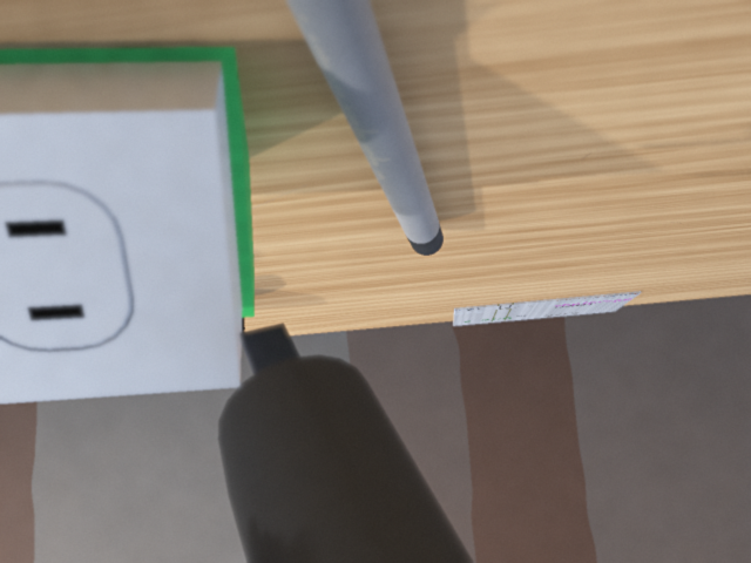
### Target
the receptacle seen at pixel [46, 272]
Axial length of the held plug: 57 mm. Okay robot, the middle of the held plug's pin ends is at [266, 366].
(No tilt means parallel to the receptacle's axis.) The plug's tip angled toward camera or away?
away

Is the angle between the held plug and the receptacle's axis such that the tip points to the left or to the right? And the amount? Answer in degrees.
left, 13°

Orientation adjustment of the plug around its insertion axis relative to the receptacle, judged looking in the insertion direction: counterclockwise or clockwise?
clockwise

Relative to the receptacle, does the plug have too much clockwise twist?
No.

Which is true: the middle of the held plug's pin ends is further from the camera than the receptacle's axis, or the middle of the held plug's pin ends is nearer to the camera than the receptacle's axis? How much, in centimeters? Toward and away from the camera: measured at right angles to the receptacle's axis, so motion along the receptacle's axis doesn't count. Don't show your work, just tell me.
further, 0.93 cm

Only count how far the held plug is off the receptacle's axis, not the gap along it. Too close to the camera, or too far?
Too far.

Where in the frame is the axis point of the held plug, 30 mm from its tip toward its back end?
[329, 518]

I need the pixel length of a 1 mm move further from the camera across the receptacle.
6.5

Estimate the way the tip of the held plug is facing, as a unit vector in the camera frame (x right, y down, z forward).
[-0.36, -0.49, 0.80]

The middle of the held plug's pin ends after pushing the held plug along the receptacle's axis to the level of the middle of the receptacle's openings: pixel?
[266, 362]

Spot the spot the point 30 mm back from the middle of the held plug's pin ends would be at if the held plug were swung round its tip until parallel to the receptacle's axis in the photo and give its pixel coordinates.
[269, 530]

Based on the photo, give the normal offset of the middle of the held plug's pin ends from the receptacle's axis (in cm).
3.23 cm
